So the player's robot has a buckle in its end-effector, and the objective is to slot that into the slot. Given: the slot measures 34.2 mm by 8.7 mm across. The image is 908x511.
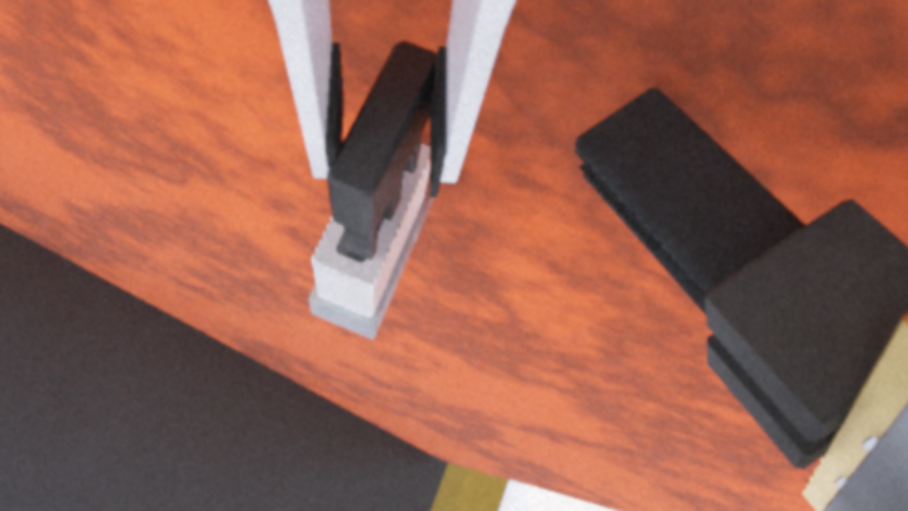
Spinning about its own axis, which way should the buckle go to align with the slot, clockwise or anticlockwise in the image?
It should go anticlockwise.
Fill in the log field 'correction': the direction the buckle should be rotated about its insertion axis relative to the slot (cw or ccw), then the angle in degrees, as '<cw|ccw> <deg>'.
ccw 2
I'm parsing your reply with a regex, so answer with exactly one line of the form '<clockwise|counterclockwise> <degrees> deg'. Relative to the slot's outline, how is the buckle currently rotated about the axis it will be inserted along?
clockwise 2 deg
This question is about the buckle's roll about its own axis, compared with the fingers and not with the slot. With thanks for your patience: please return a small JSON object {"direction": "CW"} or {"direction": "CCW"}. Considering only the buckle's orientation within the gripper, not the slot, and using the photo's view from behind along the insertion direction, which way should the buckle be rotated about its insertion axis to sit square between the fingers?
{"direction": "CCW"}
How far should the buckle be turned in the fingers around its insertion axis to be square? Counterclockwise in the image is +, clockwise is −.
23°
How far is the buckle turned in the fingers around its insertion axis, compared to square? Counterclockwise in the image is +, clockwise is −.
-23°
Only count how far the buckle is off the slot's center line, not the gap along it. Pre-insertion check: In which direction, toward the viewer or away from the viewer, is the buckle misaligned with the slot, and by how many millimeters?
Toward the viewer, 2 mm
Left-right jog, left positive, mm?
2 mm
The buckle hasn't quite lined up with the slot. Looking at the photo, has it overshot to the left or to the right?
It has overshot to the right.
